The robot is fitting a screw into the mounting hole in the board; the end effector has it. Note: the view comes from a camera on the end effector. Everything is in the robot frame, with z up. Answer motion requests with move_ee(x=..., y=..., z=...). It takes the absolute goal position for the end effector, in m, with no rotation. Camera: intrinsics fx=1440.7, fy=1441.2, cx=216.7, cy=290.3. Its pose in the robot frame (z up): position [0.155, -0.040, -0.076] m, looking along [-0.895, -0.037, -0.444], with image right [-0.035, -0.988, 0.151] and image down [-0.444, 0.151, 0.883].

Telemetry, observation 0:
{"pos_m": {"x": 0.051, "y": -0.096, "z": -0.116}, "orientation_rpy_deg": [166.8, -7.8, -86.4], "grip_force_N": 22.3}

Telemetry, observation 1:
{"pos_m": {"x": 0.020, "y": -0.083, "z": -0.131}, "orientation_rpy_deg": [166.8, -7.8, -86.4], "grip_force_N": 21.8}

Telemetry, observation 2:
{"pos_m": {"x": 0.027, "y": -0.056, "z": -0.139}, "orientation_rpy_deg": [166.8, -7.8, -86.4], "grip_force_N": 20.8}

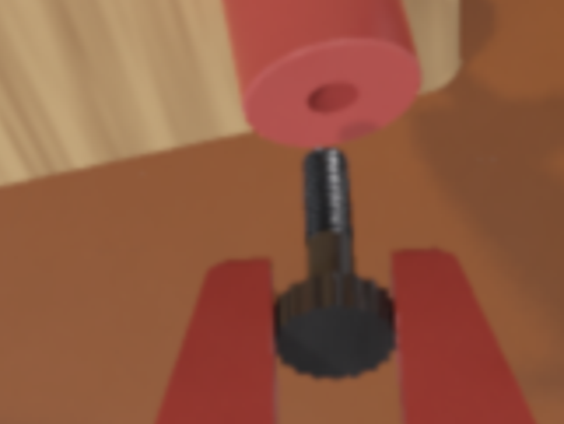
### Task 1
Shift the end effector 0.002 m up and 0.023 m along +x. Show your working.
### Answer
Now at {"x": 0.027, "y": -0.056, "z": -0.139}
Move by {"x": 0.023, "y": 0.000, "z": 0.002}
x: 0.027 + 0.023 = 0.050
y: -0.056 + 0.000 = -0.056
z: -0.139 + 0.002 = -0.137
So: move_ee(x=0.050, y=-0.056, z=-0.137)
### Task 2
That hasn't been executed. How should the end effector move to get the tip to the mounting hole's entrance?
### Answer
move_ee(x=0.028, y=-0.058, z=-0.146)
